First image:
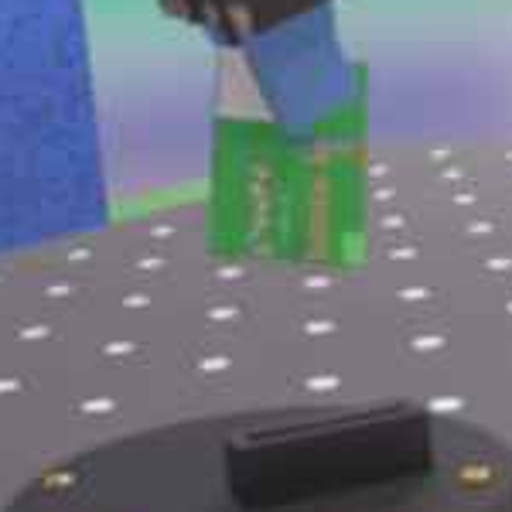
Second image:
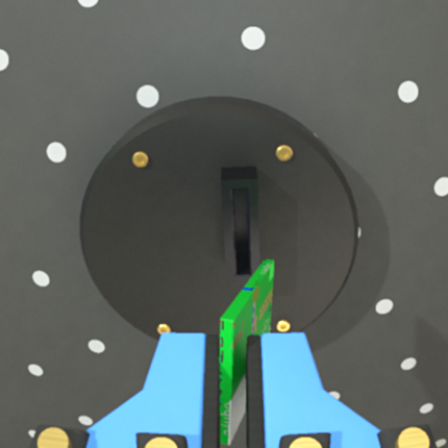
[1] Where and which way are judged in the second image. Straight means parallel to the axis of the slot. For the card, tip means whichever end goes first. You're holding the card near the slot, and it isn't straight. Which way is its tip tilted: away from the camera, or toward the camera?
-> away

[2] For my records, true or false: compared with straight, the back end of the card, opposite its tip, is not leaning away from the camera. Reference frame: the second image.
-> True

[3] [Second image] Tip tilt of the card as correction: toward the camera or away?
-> As correction, the tip should be tilted 14.7° toward the camera.

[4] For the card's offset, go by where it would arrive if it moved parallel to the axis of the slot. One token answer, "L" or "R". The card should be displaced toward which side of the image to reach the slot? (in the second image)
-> L

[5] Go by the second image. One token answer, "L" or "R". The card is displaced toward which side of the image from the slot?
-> R

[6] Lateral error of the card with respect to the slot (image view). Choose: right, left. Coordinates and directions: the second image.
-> Right

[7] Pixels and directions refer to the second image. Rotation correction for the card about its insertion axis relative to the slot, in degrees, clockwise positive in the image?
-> -2.5

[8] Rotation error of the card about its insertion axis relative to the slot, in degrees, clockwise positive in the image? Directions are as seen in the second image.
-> +2.5

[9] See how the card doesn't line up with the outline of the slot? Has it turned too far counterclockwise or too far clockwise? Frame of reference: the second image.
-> clockwise

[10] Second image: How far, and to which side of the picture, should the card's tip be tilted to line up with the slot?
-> 14.4° to the left

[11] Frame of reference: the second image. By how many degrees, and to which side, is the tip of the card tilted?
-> 14.4° to the right

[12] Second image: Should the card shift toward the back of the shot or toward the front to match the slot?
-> Toward the front
